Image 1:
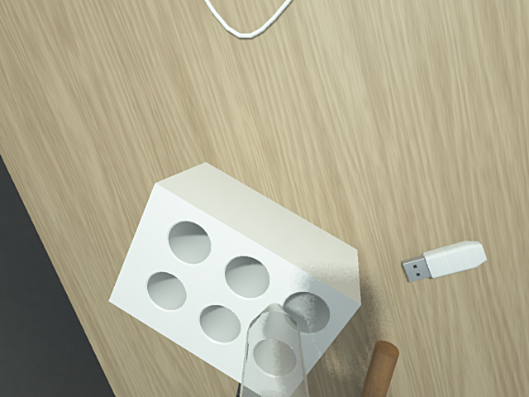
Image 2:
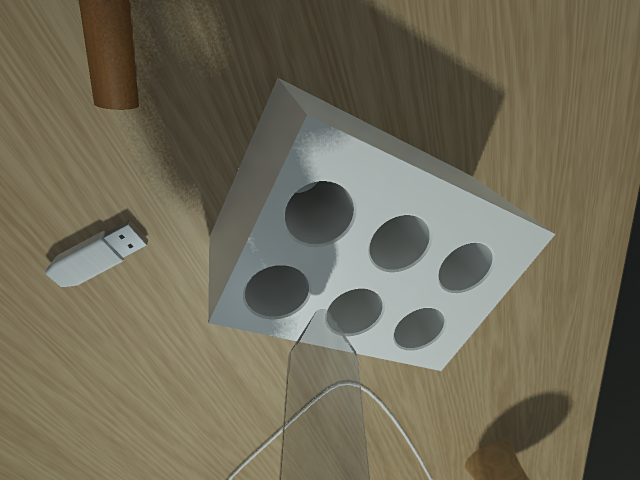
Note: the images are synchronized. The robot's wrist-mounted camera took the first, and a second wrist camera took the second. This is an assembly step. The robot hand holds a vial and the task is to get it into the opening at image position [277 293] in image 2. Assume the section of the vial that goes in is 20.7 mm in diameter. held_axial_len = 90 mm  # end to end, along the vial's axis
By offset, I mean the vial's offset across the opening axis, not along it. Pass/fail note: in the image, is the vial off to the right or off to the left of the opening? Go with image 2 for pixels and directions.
Off to the right
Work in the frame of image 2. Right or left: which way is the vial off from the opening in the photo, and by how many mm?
Right, 12.4 mm
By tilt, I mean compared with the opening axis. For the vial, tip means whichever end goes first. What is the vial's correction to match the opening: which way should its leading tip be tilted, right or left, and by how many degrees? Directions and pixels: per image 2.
Left, 13 degrees
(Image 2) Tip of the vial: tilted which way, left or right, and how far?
13° to the right
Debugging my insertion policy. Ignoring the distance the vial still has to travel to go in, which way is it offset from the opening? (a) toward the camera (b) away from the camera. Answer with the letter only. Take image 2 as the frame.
b
